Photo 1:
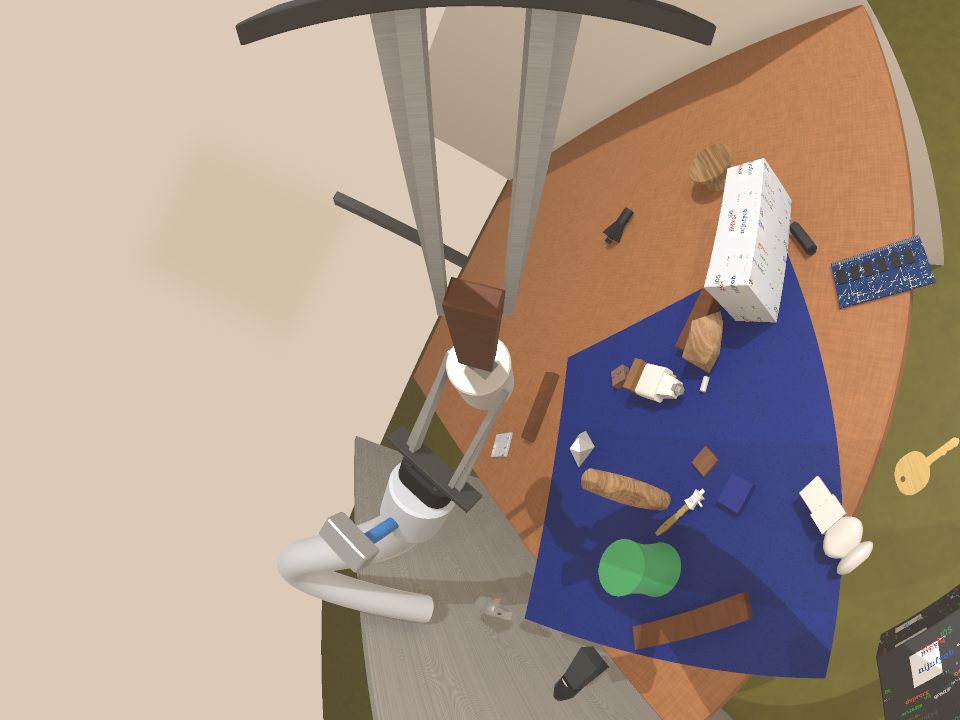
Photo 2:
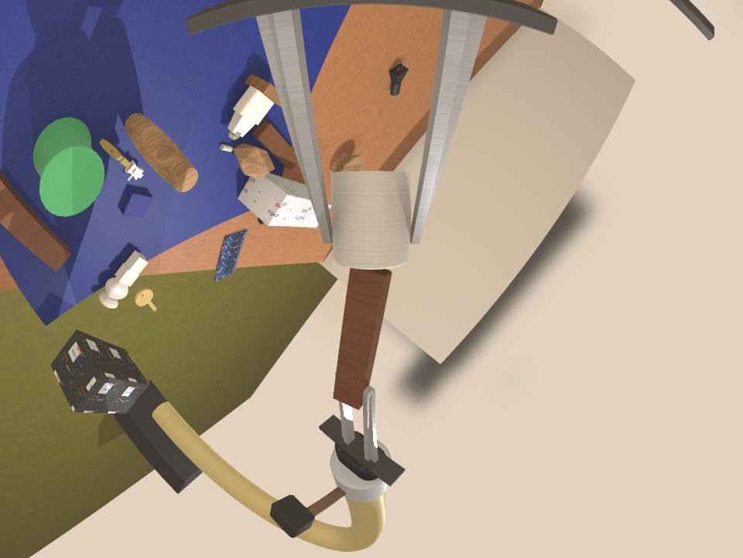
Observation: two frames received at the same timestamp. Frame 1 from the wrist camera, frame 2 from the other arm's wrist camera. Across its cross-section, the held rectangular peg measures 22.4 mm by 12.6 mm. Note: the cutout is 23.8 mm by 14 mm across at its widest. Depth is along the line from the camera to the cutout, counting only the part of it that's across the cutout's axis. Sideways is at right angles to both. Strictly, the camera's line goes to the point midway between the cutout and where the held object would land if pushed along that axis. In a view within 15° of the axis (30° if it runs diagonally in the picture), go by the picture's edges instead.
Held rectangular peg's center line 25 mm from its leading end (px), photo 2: (365, 305)
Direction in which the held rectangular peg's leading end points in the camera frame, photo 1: [0.01, 0.22, 0.97]
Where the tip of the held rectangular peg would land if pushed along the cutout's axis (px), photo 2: (371, 258)
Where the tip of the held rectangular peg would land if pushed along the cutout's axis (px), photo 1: (478, 362)
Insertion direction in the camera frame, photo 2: [0.00, -0.94, -0.34]
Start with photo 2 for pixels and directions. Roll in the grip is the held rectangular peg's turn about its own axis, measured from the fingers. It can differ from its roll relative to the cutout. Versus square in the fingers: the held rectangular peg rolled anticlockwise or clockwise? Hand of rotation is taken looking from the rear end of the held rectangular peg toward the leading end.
Clockwise
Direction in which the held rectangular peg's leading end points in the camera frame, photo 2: [0.16, -0.93, -0.33]
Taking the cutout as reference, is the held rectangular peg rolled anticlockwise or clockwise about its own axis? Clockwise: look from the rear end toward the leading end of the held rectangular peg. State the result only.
Anticlockwise
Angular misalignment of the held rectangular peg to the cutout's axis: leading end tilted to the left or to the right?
Right
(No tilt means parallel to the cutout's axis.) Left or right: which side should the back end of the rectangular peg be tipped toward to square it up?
Right
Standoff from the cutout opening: 6 mm
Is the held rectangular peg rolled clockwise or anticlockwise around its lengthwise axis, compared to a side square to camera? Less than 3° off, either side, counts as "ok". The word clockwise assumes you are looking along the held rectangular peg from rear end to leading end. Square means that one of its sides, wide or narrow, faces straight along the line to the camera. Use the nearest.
Anticlockwise
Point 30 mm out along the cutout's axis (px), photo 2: (371, 304)
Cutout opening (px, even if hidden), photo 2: (371, 258)
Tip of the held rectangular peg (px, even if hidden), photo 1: (477, 359)
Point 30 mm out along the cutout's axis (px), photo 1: (472, 346)
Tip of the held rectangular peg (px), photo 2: (371, 267)
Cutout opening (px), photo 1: (478, 362)
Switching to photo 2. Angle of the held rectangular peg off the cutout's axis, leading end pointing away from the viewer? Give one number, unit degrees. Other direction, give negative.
0
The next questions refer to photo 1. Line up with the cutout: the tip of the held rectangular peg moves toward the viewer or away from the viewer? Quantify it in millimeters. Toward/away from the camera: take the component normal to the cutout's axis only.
0 mm
